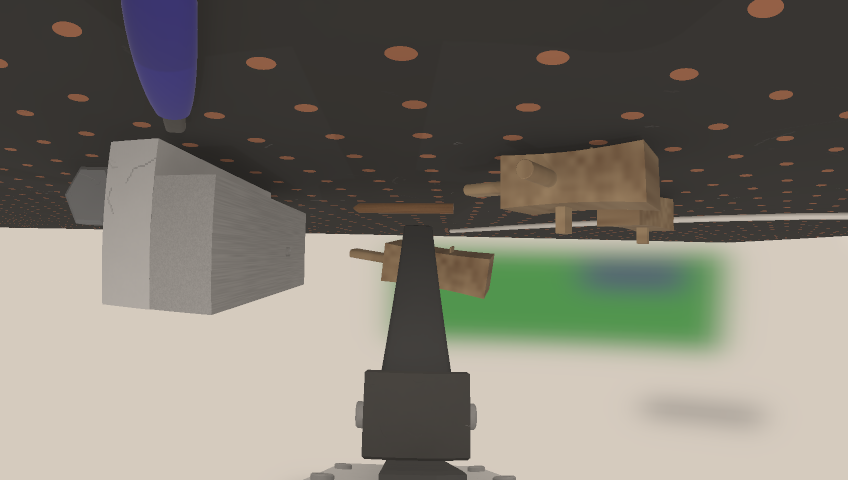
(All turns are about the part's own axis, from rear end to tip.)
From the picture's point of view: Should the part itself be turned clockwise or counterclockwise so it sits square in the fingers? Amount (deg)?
clockwise, 33 degrees
